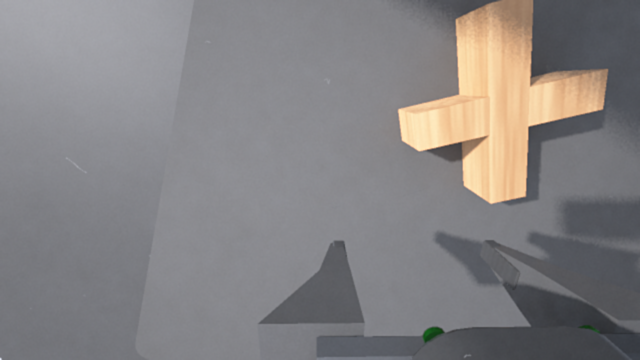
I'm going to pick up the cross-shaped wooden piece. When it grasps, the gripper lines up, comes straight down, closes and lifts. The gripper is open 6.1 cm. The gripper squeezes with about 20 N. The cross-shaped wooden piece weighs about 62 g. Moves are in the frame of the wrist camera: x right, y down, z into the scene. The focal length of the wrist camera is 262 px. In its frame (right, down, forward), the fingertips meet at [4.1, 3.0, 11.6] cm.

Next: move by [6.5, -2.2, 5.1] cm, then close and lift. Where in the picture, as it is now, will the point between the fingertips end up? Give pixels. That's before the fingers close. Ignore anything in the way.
[486, 193]

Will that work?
Yes.

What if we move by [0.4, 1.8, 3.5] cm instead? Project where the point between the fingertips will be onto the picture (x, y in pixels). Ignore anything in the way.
[399, 263]

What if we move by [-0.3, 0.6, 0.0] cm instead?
[406, 262]

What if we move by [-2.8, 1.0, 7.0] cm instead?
[338, 236]

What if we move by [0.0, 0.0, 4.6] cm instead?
[386, 228]

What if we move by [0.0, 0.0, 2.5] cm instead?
[396, 236]

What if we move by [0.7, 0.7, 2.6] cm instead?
[409, 249]

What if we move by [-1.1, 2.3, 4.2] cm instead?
[369, 267]
